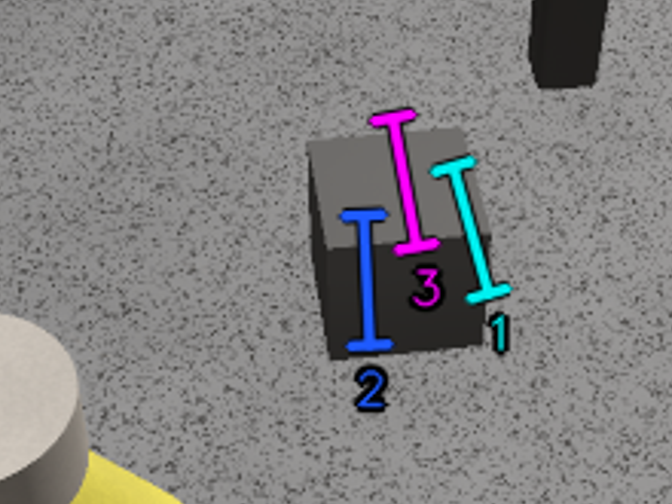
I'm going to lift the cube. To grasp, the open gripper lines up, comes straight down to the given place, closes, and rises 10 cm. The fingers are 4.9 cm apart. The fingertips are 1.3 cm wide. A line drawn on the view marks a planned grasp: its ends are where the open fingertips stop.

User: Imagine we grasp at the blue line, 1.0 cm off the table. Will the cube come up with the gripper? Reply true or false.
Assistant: true
